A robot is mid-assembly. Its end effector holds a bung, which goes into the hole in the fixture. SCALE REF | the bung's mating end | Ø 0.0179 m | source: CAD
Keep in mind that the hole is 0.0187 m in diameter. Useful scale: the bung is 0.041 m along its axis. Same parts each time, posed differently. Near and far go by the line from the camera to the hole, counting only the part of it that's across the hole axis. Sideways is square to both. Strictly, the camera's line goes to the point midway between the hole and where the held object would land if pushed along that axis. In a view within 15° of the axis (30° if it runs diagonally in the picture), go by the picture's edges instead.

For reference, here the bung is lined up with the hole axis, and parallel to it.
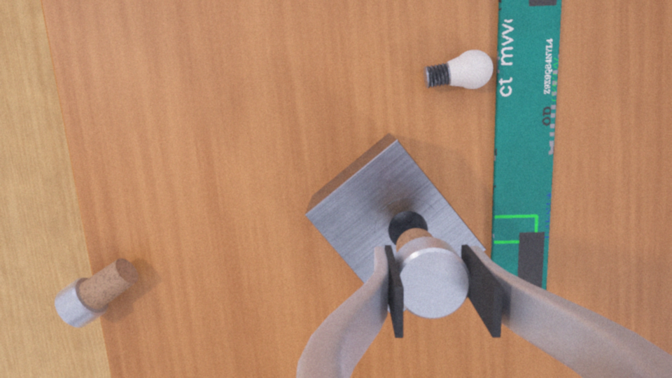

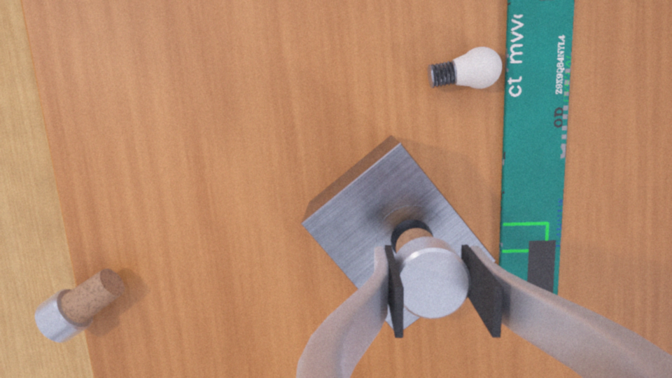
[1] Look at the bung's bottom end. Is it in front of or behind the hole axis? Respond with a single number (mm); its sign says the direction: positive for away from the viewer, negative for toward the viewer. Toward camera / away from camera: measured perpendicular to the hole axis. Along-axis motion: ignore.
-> 0.0
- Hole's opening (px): [412, 240]
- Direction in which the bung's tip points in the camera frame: [0.03, -0.18, 0.98]
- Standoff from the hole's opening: 11.1 mm

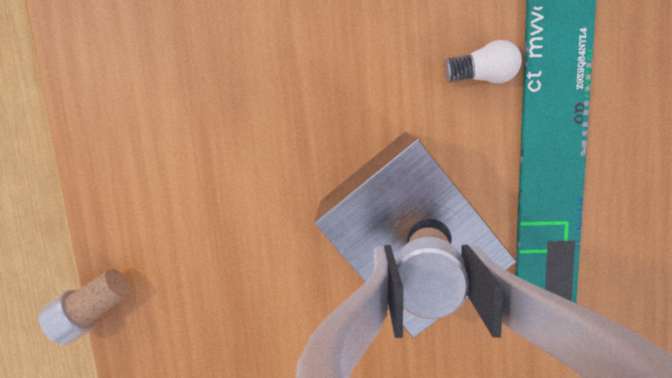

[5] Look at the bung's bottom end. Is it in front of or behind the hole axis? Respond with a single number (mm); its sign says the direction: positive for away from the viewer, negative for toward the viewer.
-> 1.0
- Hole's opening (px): [429, 240]
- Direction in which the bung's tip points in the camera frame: [0.18, -0.19, 0.96]
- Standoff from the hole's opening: 4.1 mm

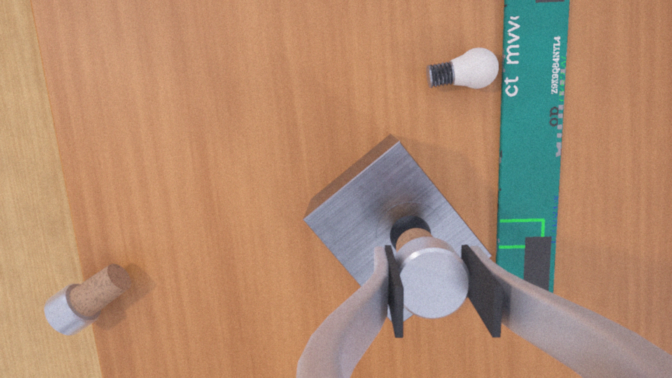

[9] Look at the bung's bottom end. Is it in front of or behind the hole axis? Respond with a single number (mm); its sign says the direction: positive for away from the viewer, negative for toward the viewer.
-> 0.0
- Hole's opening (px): [410, 235]
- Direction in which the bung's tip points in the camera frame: [0.03, -0.18, 0.98]
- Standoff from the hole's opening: 17.7 mm
